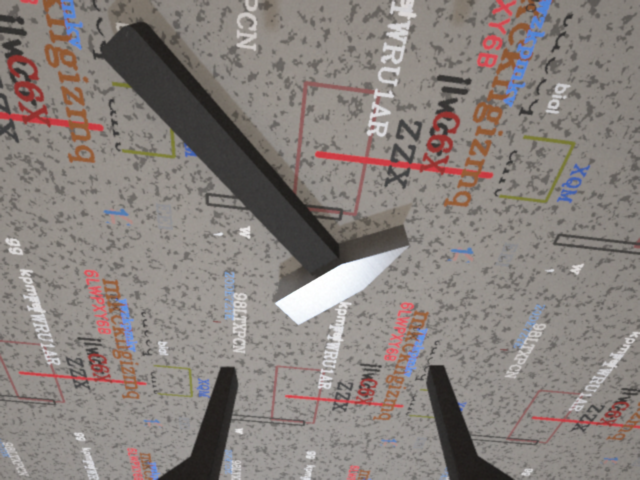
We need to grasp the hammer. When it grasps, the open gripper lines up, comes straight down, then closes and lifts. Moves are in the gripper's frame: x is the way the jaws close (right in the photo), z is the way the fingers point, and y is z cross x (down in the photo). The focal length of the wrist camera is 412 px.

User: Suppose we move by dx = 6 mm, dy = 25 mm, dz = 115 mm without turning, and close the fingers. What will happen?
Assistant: A finger hits the hammer on the way in.

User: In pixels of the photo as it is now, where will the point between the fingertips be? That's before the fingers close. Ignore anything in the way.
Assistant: [340, 247]

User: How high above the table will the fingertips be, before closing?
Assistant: 9 mm

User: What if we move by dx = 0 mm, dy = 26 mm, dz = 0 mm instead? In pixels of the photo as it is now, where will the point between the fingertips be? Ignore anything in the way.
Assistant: [332, 419]
